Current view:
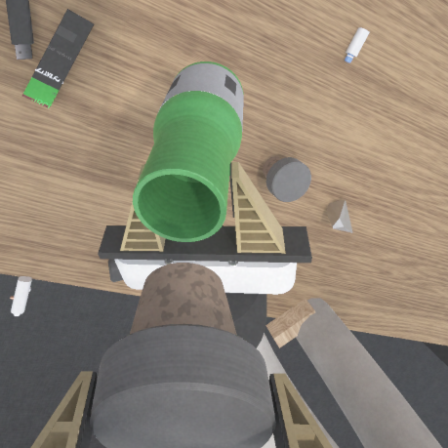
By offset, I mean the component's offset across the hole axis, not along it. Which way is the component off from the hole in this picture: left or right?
right
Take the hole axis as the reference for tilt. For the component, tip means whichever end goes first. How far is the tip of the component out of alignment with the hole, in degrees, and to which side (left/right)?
9 degrees, left
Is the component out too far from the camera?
Yes
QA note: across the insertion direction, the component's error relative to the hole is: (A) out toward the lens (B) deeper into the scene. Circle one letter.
B
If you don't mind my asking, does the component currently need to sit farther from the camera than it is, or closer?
closer
